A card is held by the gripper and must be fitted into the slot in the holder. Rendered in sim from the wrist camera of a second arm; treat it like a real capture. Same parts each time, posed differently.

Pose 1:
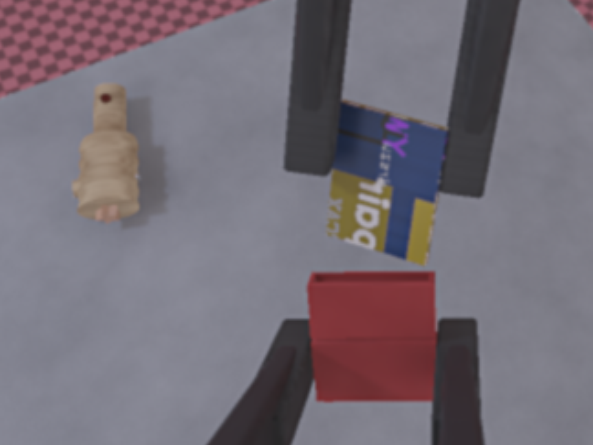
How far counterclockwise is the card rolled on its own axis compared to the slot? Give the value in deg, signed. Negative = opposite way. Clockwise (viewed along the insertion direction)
-19
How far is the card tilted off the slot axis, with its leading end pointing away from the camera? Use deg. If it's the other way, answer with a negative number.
4
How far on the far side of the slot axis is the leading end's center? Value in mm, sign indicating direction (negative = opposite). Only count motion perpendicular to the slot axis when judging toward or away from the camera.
2

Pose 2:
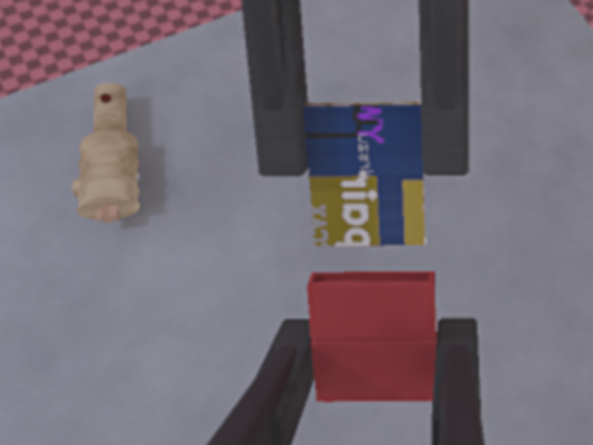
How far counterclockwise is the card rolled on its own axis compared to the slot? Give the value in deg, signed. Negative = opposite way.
0
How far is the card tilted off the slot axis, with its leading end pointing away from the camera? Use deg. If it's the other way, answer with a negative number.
0
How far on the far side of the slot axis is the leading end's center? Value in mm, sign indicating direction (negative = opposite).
0

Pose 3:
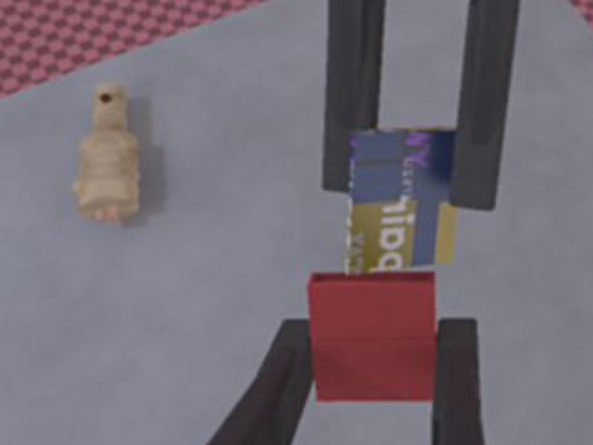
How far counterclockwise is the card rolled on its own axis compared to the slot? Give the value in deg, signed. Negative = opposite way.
22
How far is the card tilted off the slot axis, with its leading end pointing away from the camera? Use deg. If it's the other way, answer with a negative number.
1
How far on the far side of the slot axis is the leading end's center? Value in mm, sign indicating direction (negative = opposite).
-1

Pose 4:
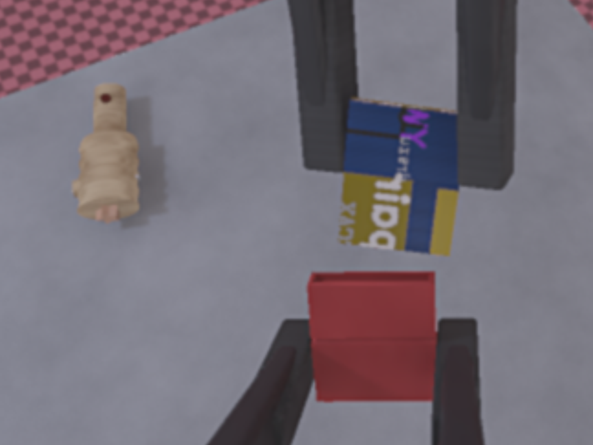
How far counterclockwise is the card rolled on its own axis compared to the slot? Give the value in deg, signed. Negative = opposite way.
0
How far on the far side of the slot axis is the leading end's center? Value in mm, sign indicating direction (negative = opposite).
-4

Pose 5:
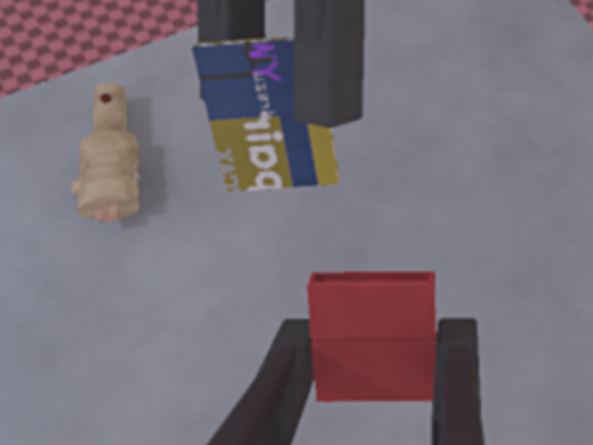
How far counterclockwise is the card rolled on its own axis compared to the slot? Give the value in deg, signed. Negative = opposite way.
-1
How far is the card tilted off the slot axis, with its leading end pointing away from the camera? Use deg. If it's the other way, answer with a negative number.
4

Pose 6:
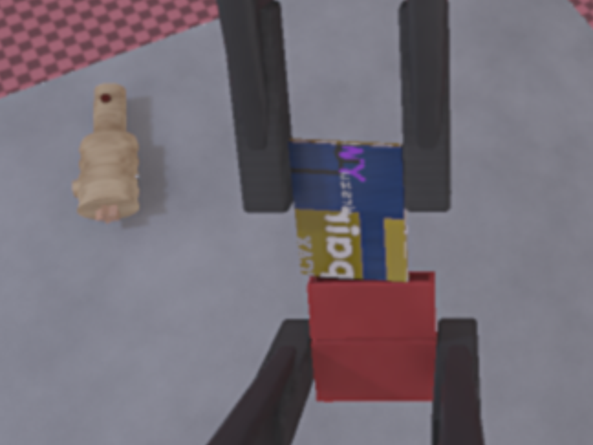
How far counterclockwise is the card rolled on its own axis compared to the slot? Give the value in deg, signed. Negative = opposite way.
-8
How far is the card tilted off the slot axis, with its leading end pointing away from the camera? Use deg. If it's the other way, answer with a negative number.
2

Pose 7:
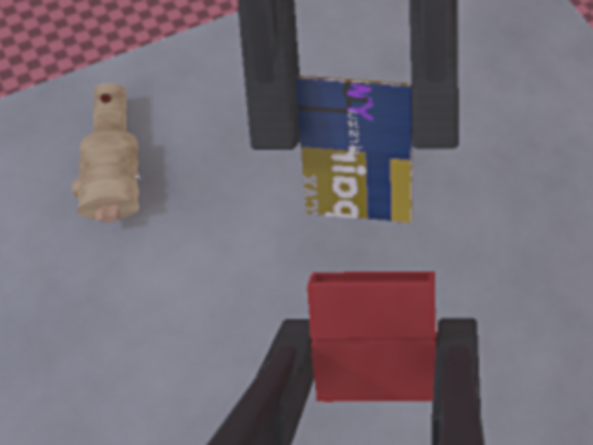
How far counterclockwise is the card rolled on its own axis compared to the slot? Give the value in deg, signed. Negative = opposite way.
-8
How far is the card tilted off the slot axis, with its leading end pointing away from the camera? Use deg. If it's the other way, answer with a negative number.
5
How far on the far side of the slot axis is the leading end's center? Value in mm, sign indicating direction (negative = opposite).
5

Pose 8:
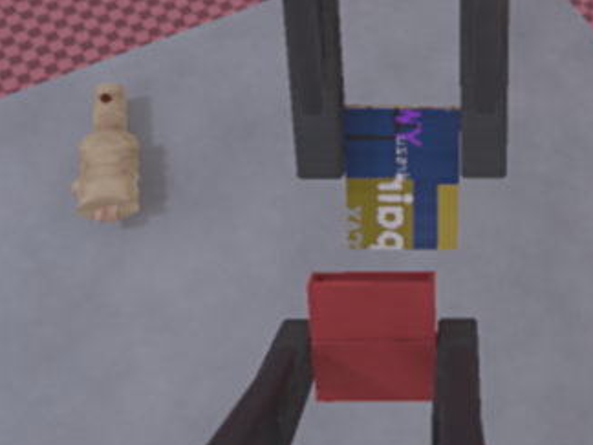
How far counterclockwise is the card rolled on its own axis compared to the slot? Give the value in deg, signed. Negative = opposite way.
0
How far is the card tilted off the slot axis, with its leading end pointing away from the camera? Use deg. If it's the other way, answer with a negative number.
-2
